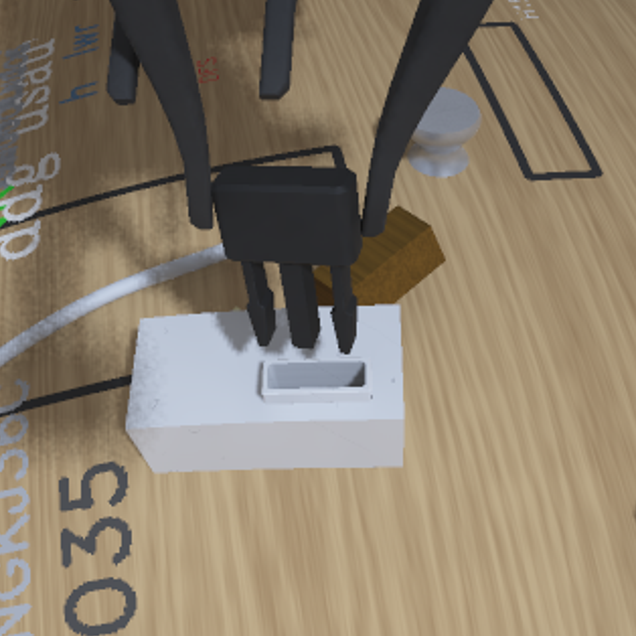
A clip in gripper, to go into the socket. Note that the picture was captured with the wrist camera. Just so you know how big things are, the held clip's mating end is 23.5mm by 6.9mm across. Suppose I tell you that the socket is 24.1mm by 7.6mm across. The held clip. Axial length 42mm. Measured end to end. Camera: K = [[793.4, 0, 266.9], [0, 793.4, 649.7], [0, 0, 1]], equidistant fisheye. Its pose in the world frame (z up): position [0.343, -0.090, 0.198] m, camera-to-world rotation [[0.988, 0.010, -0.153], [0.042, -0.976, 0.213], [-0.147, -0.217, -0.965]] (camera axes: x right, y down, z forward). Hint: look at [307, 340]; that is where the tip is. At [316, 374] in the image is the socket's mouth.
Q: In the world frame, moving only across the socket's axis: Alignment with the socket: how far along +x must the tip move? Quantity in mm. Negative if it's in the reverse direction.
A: 0
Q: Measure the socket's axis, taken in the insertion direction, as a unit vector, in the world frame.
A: [0.00, 0.00, -1.00]
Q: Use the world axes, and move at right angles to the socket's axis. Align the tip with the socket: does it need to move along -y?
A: no
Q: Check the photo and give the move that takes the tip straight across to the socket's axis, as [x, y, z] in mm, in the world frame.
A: [0.3, 2.0, 0.0]
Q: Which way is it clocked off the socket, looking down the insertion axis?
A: Clockwise
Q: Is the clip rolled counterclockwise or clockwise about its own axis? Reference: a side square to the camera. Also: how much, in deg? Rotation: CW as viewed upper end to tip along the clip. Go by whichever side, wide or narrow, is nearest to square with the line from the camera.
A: clockwise, 20.5°
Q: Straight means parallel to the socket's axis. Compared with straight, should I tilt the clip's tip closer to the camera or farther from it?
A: Farther from the camera.
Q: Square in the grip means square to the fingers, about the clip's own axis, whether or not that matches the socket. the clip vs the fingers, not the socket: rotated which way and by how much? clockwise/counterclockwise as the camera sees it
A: clockwise, 14.8°
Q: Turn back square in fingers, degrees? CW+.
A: -14.8°
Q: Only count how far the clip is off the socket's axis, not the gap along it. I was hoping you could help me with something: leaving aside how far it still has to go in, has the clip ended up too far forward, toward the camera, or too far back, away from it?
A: forward
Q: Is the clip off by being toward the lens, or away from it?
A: Toward the lens, 2 mm.
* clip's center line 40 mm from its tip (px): [283, 186]
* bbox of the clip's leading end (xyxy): [257, 326, 356, 354]
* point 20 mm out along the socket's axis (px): [307, 327]
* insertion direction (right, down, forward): [0.15, 0.22, 0.97]
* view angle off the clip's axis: 50.6°
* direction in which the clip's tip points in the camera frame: [0.15, 0.47, 0.87]
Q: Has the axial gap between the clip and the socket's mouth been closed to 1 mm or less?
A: no
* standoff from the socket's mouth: 18 mm
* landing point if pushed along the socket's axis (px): [314, 381]
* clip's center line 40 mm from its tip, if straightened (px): [283, 219]
